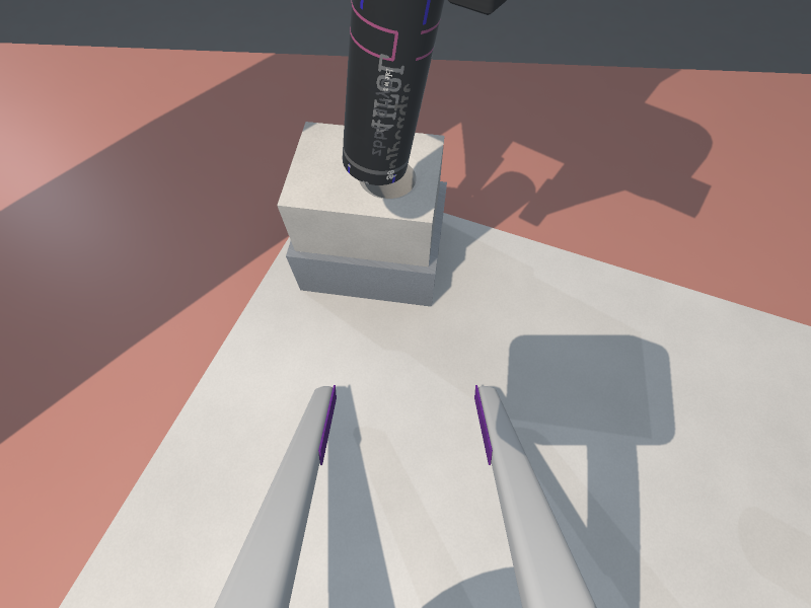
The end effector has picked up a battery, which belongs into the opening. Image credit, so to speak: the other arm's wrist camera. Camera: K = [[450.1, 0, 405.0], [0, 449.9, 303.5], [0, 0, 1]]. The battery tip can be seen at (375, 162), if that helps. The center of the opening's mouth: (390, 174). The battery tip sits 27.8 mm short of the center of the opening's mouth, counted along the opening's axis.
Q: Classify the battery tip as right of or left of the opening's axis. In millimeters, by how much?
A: Left, 4.5 mm

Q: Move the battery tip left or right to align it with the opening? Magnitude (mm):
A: Right, 4.5 mm

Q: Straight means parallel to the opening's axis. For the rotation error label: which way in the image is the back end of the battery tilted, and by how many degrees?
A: Right, 10°

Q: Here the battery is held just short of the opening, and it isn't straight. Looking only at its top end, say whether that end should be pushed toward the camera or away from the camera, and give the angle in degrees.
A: Toward the camera, 2°

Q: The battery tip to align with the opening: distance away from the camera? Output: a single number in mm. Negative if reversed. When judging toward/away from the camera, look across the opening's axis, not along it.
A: 21.3

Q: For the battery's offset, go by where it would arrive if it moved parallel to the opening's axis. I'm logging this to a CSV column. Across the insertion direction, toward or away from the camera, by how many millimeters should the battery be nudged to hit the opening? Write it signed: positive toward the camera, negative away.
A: -21.3
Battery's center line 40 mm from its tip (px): (395, 13)
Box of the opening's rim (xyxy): [363, 154, 416, 194]
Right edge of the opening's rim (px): (416, 173)
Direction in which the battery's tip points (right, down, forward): [-0.17, 0.50, 0.85]
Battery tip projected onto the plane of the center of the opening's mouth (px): (380, 223)
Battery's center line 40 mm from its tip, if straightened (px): (363, 16)
